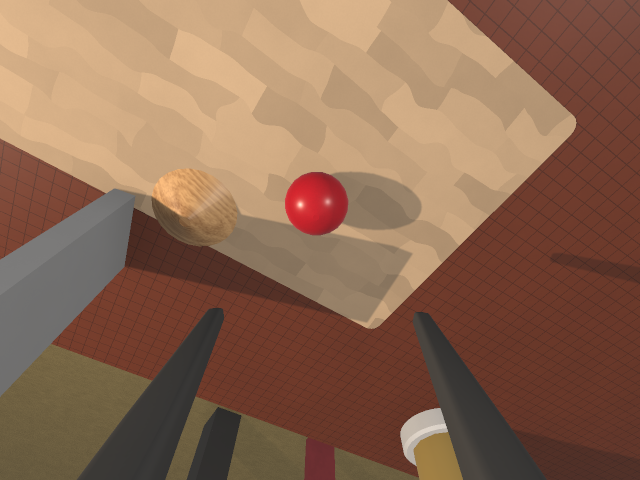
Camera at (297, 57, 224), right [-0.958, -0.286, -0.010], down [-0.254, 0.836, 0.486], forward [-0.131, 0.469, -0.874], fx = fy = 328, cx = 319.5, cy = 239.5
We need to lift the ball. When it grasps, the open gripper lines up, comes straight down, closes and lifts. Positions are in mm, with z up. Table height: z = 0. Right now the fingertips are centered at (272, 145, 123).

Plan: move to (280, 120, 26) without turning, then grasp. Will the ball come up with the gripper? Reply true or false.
false

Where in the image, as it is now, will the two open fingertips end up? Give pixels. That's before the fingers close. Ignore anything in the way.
(258, 175) and (382, 178)

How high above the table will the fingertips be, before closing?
26 mm
